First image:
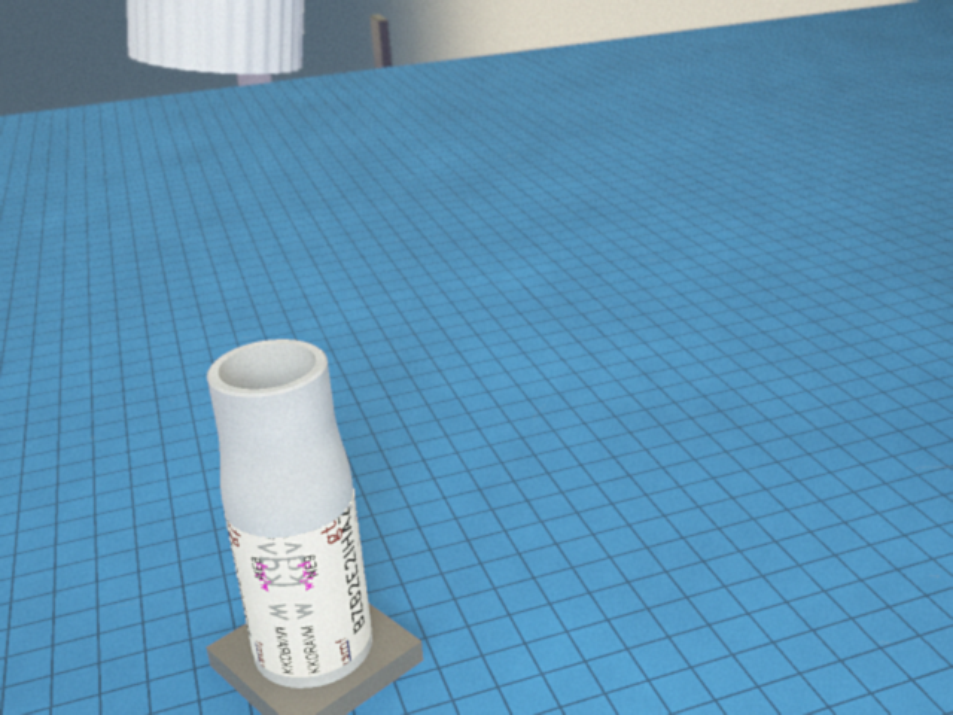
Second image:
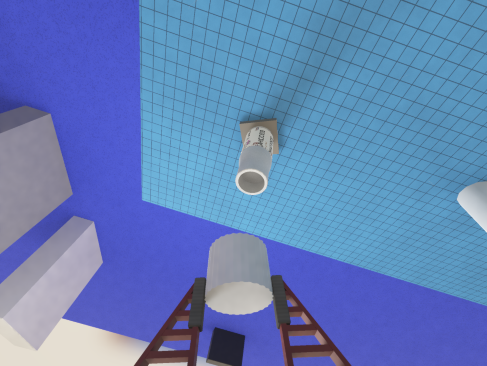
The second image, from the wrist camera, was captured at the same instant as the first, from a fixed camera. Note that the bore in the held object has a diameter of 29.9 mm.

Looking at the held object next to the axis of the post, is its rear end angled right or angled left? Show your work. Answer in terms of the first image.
Leading end at (216, 60)
10 mm back along its center line: (217, 11)
If it were straight, that would be at (208, 12)
The difference has a component of 8.2 px right
At about 4.86 px/mm, that's 8.2 / 4.86 = 1.7 mm
Its rear end leans asin(1.7 / 10) = 10° that way, so its leading end points left
Final answer: right

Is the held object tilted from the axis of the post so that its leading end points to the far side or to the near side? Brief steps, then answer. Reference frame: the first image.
Leading end at (216, 60)
10 mm back along its center line: (217, 11)
If it were straight, that would be at (208, 12)
The difference has a component of 0.4 px to the far side
At about 0.74 px/mm, that's 0.4 / 0.74 = 0.5 mm
Its rear end leans asin(0.5 / 10) = 3° that way, so its leading end points to the near side
Final answer: near side
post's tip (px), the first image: (267, 365)
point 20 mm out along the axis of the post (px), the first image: (255, 291)
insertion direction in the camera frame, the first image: [0.05, 0.89, 0.46]
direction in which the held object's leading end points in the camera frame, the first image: [-0.10, 0.92, 0.37]
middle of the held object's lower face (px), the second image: (238, 251)
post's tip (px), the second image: (251, 182)
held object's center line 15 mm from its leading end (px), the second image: (238, 274)
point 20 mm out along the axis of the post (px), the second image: (248, 196)
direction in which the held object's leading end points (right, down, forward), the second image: [-0.03, -0.60, 0.80]
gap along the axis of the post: 73.9 mm
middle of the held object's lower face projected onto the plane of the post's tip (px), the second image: (251, 182)
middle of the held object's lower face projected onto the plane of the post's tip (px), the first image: (267, 365)
